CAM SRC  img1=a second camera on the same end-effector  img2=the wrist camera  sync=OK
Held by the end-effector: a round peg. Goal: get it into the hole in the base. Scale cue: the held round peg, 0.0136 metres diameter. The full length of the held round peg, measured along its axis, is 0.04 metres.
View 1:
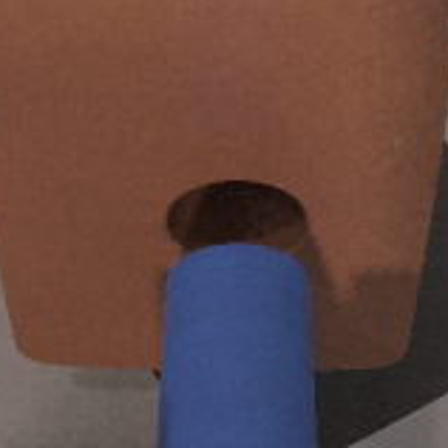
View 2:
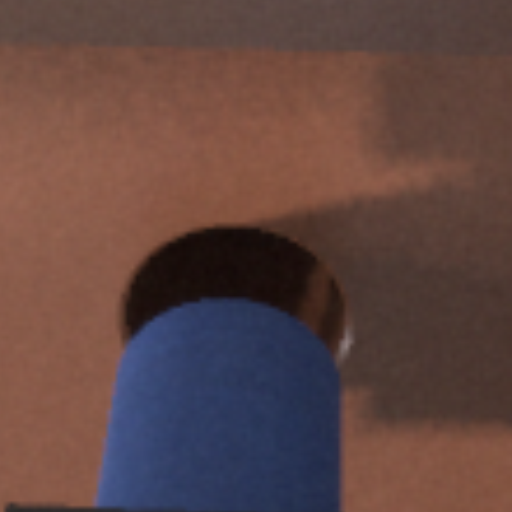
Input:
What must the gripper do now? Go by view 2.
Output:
It's lined up and straight, so slide it straight in.
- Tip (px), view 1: (238, 285)
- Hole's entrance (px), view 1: (236, 226)
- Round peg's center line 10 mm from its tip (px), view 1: (237, 369)
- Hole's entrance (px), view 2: (235, 323)
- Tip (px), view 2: (228, 392)
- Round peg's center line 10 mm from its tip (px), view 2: (219, 499)
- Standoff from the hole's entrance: 7.6 mm
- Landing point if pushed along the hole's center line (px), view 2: (234, 321)
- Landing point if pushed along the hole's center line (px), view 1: (238, 226)
